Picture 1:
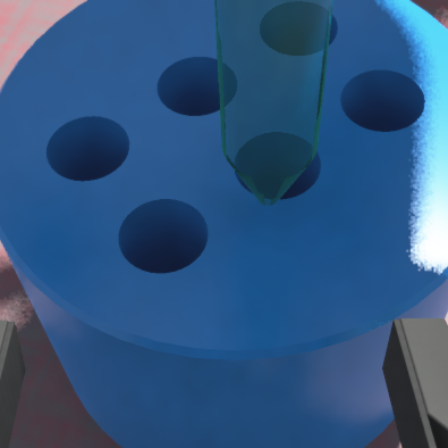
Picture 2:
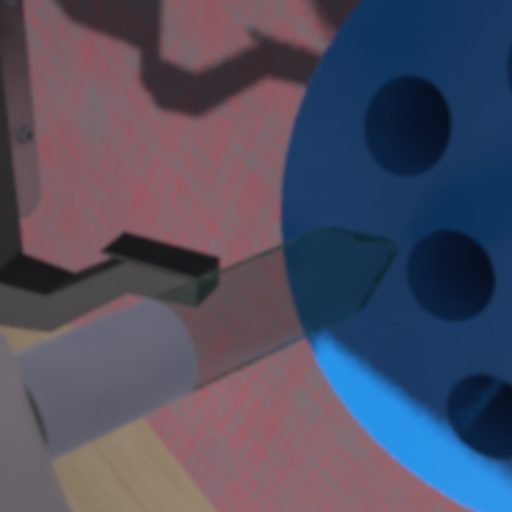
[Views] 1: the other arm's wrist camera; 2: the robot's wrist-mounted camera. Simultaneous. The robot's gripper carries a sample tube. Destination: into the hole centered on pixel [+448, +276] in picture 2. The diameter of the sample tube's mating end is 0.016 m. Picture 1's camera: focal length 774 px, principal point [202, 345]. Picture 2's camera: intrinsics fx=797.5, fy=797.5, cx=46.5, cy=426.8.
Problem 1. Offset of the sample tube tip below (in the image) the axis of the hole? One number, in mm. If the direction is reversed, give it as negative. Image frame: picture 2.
-9.1

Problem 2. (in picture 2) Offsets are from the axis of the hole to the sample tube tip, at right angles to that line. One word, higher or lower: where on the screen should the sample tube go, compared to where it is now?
lower

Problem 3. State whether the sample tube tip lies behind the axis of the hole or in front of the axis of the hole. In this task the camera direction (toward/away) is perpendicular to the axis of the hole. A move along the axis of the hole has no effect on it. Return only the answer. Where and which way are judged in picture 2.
Behind

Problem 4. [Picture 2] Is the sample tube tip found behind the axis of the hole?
Yes

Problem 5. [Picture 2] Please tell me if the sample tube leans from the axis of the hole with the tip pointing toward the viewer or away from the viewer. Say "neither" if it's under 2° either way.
neither
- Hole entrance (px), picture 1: [277, 164]
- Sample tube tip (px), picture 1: [268, 196]
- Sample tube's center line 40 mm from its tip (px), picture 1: [273, 12]
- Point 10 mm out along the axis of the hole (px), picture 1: [278, 128]
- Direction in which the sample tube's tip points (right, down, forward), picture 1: [0.06, 0.46, 0.89]
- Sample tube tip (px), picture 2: [387, 248]
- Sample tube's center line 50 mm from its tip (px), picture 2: [179, 341]
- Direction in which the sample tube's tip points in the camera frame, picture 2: [0.83, -0.38, 0.42]
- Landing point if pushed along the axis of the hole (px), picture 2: [401, 242]
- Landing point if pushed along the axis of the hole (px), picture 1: [267, 209]

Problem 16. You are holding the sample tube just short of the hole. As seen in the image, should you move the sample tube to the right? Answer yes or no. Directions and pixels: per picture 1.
Yes

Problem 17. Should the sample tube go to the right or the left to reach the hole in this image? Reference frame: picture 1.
The right
